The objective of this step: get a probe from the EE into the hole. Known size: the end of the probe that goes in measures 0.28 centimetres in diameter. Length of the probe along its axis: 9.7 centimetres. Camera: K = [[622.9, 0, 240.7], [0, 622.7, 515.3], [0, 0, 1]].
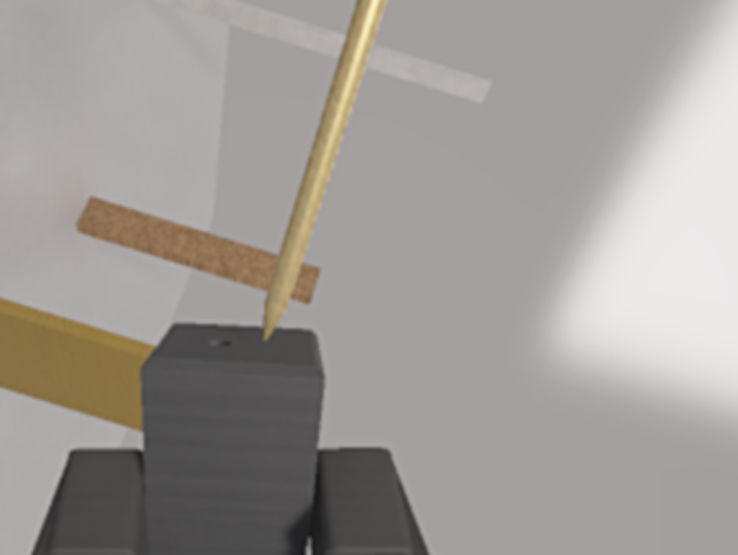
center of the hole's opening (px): (218, 343)
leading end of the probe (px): (264, 340)
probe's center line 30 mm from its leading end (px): (357, 44)
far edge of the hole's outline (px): (218, 339)
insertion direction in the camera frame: [-0.04, 0.87, 0.49]
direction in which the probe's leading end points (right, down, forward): [-0.29, 0.83, 0.48]
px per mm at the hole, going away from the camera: 2.0
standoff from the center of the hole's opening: 1 mm
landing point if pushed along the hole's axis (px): (264, 348)
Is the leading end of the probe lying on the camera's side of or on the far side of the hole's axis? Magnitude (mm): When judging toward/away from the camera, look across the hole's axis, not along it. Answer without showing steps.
camera's side, 2 mm
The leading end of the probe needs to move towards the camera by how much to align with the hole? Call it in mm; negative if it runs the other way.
-2
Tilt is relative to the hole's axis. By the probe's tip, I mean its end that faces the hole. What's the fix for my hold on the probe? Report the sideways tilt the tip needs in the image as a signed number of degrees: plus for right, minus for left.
15°
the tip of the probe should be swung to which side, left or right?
right
